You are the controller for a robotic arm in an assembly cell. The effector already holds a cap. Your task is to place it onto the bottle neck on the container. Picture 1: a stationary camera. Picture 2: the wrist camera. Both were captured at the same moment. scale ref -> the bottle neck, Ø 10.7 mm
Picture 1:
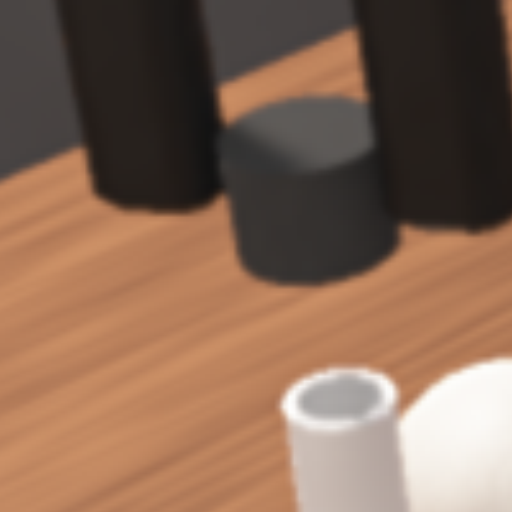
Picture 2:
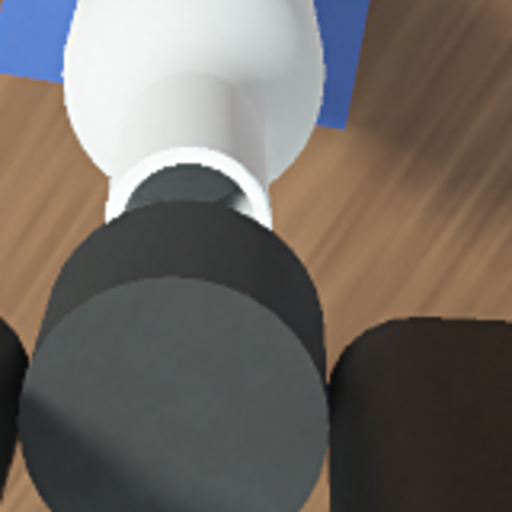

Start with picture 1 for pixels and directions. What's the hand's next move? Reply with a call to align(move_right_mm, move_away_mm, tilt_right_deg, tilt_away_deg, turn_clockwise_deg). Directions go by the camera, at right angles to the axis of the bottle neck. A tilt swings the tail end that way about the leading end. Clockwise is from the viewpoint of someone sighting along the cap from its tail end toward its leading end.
align(0.0, 0.1, 2, -1, 0)
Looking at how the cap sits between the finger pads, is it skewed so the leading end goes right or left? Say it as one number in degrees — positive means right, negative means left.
0
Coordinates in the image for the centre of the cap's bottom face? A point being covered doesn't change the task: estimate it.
(320, 247)
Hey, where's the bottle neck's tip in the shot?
(340, 397)
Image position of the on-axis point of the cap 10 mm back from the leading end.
(304, 152)
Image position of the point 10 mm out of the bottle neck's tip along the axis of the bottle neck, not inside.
(328, 307)
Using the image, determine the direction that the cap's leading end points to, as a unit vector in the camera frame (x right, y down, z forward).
[0.09, 0.84, 0.54]
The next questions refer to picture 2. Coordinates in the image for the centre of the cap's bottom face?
(184, 332)
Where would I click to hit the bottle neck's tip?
(188, 228)
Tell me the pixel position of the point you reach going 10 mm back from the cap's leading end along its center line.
(175, 409)
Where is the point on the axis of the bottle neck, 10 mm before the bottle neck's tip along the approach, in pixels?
(186, 287)
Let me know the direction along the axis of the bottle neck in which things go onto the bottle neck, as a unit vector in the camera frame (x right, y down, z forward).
[0.00, -0.16, 0.99]
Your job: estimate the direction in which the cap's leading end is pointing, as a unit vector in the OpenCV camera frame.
[0.03, -0.16, 0.99]
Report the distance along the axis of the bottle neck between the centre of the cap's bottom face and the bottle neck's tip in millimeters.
16.6 mm
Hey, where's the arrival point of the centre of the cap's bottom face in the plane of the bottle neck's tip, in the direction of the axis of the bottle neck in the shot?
(188, 229)
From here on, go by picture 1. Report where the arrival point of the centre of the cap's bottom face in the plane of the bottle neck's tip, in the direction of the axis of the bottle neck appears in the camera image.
(339, 398)
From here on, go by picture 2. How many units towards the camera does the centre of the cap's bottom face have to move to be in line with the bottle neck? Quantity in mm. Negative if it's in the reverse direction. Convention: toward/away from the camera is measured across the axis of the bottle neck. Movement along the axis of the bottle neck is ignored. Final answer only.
+0.1
